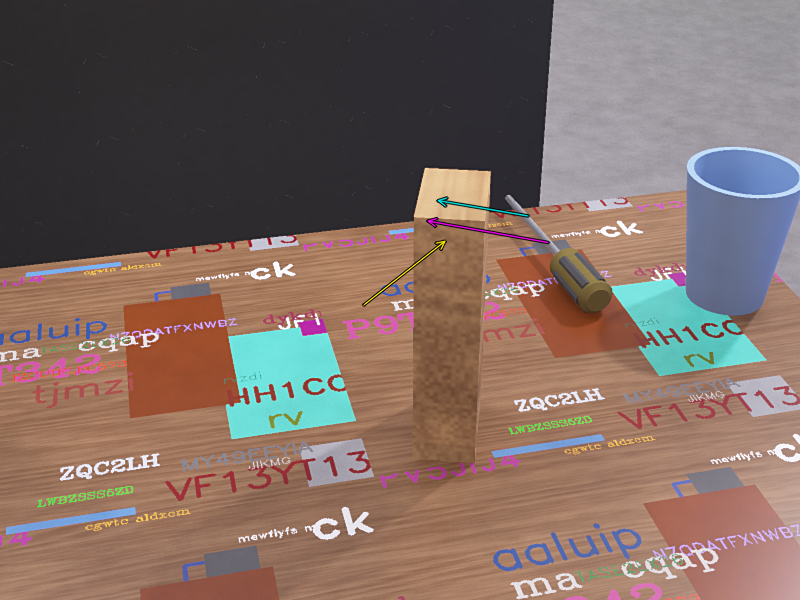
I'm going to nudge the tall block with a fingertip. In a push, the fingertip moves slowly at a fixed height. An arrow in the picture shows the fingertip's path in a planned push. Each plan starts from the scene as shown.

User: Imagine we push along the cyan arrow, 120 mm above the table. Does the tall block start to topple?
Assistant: Yes

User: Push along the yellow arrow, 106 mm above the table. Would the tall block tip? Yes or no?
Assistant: Yes
